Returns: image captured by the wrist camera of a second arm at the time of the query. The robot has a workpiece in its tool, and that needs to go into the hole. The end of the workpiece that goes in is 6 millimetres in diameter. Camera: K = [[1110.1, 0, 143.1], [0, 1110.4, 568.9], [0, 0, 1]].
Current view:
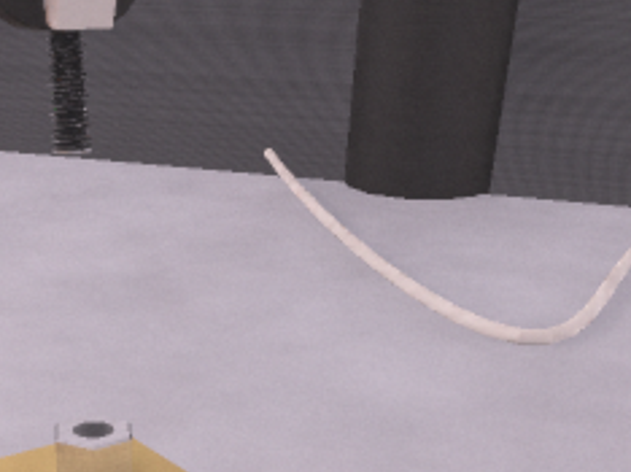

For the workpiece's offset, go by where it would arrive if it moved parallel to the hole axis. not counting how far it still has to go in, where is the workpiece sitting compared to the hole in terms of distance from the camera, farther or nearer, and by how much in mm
farther, 8.1 mm

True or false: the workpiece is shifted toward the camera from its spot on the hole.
False

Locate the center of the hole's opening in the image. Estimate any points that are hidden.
[93, 429]

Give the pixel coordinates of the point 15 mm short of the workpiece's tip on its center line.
[65, 39]

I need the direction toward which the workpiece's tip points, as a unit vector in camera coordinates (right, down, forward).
[0.04, 0.90, 0.43]

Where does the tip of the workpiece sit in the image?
[72, 151]

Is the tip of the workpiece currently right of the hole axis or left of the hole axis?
left

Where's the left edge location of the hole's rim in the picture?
[72, 430]

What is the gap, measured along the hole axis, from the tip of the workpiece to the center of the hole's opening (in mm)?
40.8 mm

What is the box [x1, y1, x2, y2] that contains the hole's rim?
[72, 421, 113, 438]

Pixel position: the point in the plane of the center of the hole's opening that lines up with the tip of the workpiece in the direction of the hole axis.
[80, 410]

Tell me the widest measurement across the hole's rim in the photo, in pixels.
41 px

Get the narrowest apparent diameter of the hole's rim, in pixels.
16 px

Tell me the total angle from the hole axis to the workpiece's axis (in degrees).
6 deg
